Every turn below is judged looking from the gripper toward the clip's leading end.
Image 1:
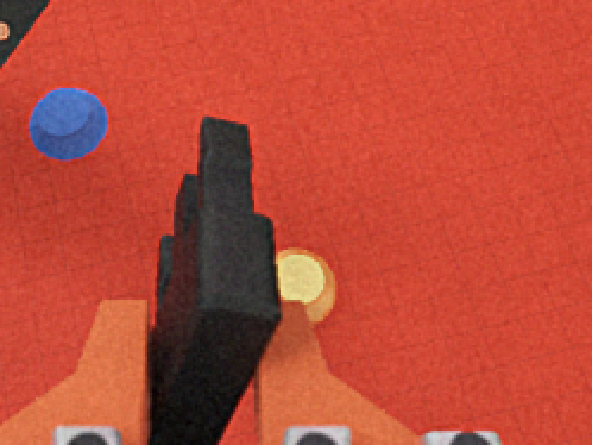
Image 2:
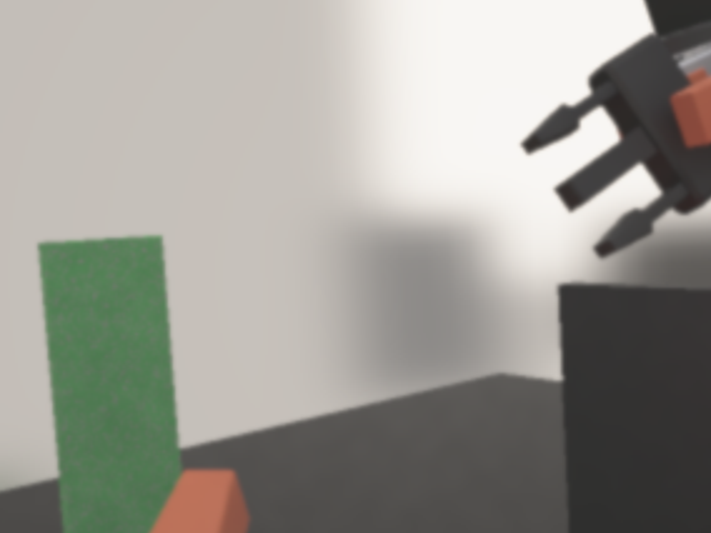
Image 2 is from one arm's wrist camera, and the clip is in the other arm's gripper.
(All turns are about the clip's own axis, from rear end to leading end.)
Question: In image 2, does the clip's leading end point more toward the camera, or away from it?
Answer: toward
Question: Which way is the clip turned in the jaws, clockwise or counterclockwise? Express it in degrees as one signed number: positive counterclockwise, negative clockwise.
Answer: -16
